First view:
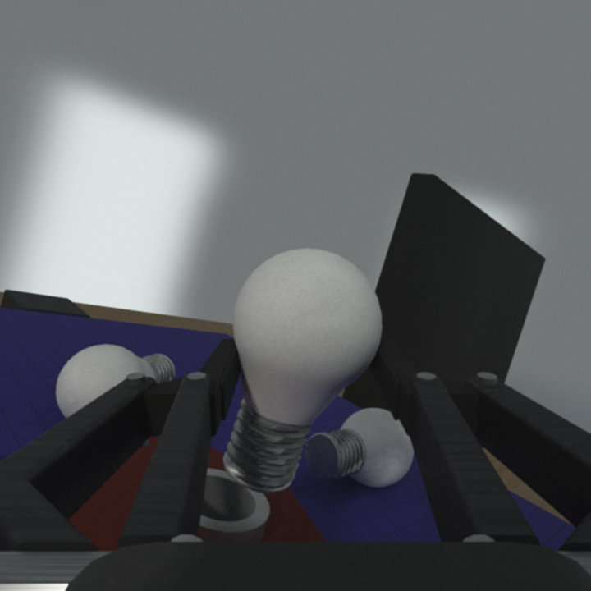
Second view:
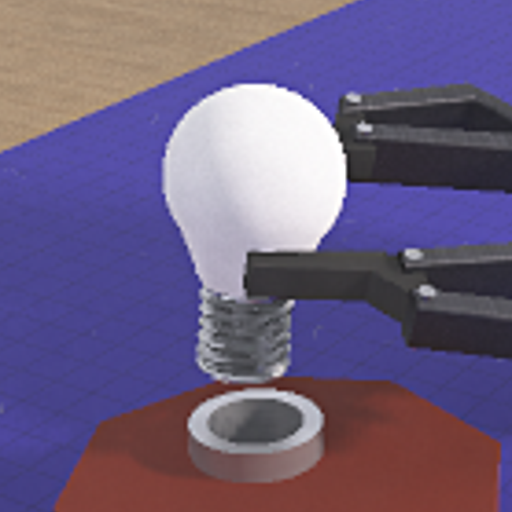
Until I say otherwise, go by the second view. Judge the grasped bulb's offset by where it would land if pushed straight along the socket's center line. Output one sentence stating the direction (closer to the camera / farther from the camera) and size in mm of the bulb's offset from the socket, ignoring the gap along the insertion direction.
The bulb is 10 mm farther from the camera.
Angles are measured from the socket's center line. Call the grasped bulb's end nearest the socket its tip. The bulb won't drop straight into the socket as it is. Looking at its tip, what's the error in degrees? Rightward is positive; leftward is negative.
-6°
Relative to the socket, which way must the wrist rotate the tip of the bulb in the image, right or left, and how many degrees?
Right, 6 degrees
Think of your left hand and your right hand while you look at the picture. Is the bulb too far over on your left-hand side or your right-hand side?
It's too far over on the left-hand side.
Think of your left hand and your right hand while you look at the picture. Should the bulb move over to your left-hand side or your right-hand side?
It should move over to the right-hand side.
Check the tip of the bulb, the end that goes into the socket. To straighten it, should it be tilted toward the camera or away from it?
Away from it
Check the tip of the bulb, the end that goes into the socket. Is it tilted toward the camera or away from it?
Toward the camera
